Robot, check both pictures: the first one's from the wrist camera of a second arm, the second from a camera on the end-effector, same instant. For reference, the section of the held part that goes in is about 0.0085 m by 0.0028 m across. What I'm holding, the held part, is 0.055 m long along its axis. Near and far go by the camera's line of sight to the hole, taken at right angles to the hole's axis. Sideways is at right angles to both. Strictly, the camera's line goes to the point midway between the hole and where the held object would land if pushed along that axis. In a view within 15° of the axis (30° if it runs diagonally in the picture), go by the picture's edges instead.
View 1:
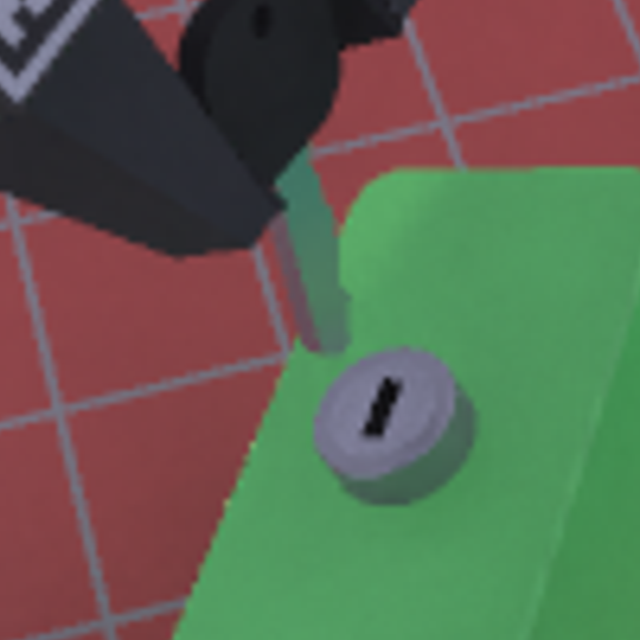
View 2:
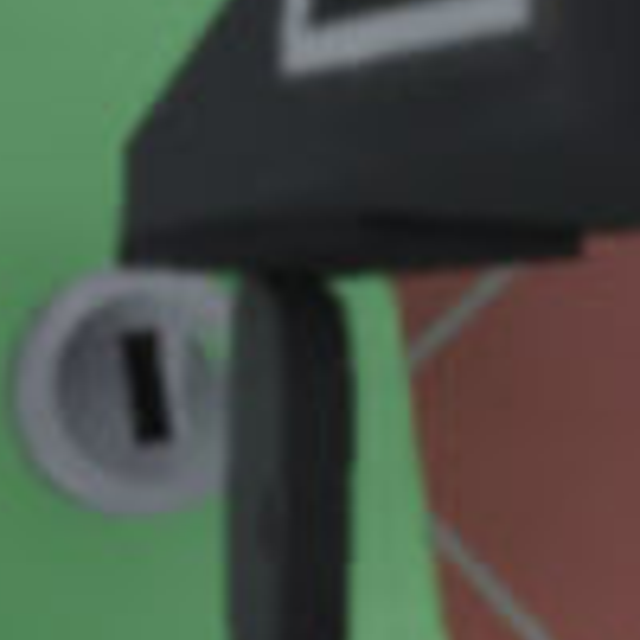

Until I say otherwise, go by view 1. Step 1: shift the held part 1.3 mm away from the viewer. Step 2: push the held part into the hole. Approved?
No. That move goes the wrong way. Swing the held part's back end 15° to the left, pivoting on its tip. Turn it 8° anticlockwise, as seen from its back end. Move the held part 1.3 mm toward the viewer. Then guide it straight in.
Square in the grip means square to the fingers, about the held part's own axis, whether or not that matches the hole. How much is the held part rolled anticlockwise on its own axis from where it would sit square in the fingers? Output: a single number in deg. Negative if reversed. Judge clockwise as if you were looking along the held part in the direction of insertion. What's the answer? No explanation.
+1
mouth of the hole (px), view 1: (382, 408)
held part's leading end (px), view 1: (336, 346)
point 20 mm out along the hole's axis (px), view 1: (315, 315)
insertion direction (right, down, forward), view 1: [0.40, 0.61, 0.69]
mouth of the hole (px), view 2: (146, 387)
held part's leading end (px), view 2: (202, 383)
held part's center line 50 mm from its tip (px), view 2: (303, 522)
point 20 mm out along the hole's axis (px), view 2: (213, 366)
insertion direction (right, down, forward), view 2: [-0.16, 0.03, 0.99]
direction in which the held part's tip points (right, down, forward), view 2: [-0.02, -0.18, 0.98]
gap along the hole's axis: 12.5 mm
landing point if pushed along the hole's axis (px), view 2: (161, 395)
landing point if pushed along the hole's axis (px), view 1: (377, 403)
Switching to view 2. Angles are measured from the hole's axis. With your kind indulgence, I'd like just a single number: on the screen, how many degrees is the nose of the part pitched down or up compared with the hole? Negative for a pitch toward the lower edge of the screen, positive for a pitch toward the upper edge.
+12°
